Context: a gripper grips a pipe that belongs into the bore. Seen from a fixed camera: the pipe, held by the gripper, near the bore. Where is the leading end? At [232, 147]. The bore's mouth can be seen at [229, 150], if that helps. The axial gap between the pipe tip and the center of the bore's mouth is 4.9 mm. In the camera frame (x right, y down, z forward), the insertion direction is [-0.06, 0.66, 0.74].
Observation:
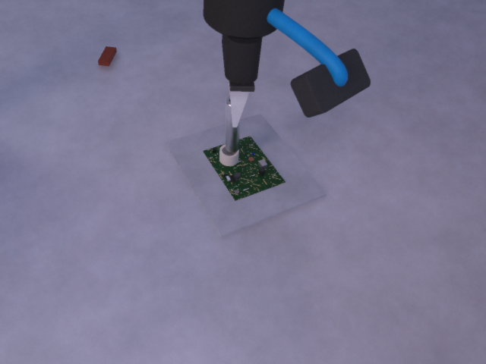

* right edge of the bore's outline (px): [236, 150]
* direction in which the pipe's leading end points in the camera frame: [-0.03, 0.59, 0.81]
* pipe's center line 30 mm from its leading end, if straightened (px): [233, 129]
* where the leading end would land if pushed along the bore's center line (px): [232, 150]
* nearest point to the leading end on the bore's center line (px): [229, 147]
